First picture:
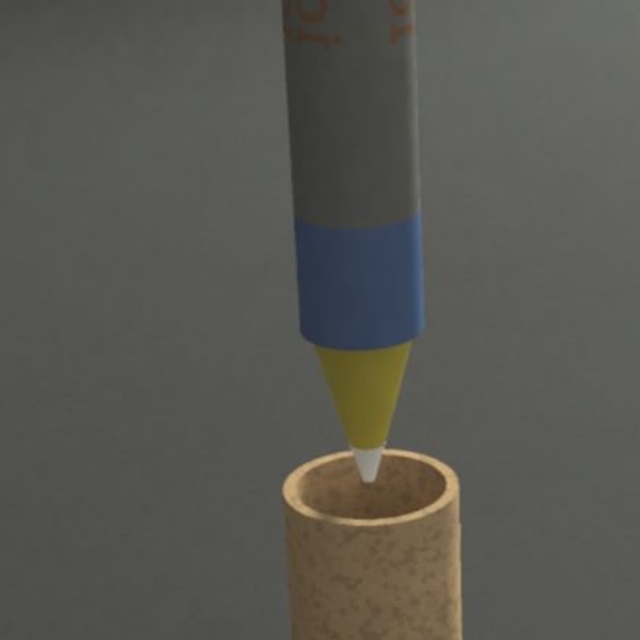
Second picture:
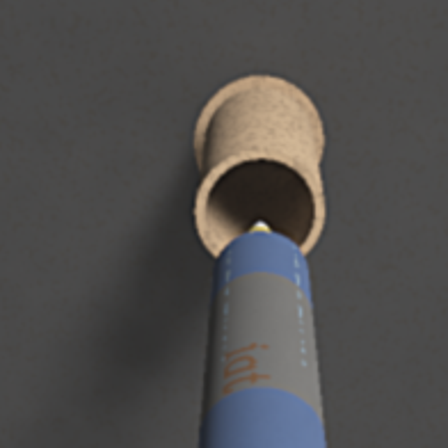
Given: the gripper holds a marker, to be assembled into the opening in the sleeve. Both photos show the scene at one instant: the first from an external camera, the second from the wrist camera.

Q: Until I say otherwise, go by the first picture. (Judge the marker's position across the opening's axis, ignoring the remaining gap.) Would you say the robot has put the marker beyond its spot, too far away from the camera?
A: No
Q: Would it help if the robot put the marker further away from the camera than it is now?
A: Yes
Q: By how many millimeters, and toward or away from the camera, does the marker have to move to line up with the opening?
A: 1.9 mm away from the camera.
